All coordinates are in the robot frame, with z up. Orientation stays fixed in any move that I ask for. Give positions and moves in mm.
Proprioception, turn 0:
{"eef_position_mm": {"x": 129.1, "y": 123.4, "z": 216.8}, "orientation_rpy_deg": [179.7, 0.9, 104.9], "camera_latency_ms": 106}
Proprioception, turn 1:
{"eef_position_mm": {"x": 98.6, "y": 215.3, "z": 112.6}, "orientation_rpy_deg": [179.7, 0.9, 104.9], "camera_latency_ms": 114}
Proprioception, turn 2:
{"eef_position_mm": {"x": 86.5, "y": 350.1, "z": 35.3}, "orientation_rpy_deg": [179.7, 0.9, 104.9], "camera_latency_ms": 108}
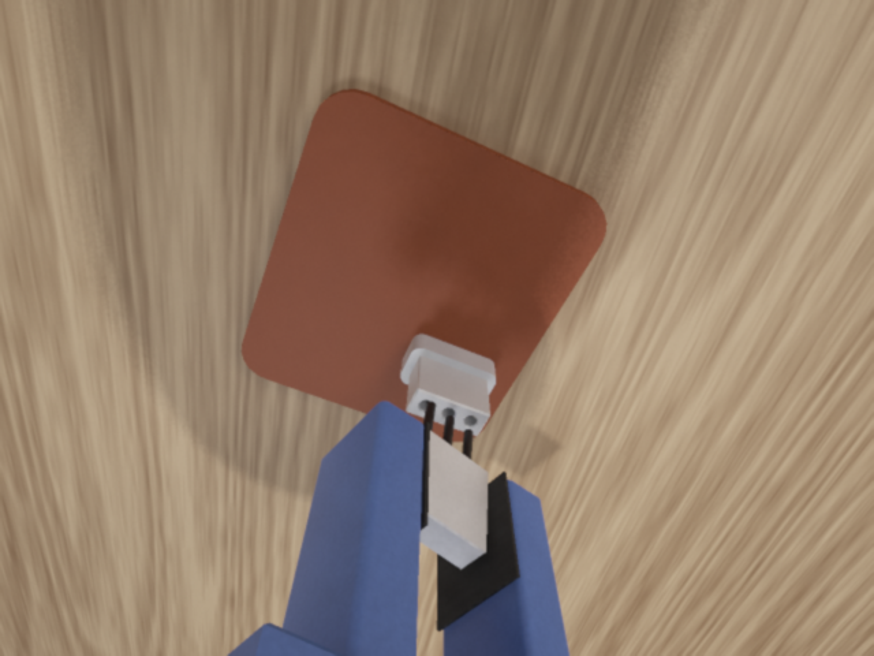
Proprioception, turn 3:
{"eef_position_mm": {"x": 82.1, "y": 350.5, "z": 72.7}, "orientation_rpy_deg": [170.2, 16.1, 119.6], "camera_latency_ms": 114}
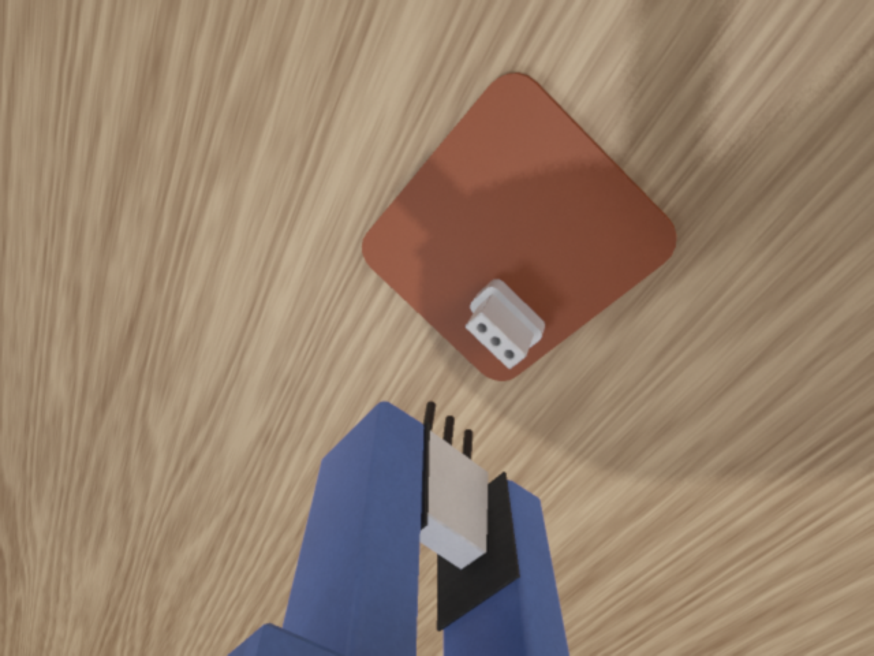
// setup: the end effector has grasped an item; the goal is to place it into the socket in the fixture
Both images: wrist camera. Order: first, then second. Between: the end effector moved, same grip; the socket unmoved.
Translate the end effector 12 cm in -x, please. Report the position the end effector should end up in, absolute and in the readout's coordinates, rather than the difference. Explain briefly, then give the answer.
Now at {"x": 82.1, "y": 350.5, "z": 72.7}
Move by {"x": -120.0, "y": 0.0, "z": 0.0}
x: 82.1 - 120.0 = -37.9
y: 350.5 + 0.0 = 350.5
z: 72.7 + 0.0 = 72.7
Answer: {"x": -37.9, "y": 350.5, "z": 72.7}
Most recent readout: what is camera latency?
114 ms
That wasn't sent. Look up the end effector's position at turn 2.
{"x": 86.5, "y": 350.1, "z": 35.3}
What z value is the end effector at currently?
72.7 mm
